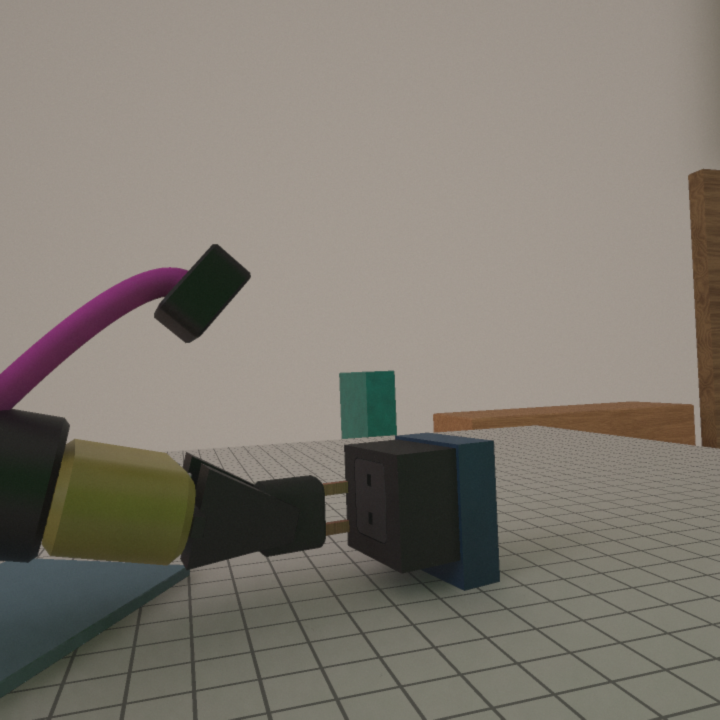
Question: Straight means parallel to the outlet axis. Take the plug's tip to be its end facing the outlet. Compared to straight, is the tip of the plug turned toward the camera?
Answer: Yes
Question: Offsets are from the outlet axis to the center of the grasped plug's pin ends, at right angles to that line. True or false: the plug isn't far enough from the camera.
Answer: True
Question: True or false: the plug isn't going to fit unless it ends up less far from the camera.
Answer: False
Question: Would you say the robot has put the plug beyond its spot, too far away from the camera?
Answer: No
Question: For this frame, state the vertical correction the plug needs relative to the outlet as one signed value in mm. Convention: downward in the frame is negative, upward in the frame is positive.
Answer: +1.9 mm
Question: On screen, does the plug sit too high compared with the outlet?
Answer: No
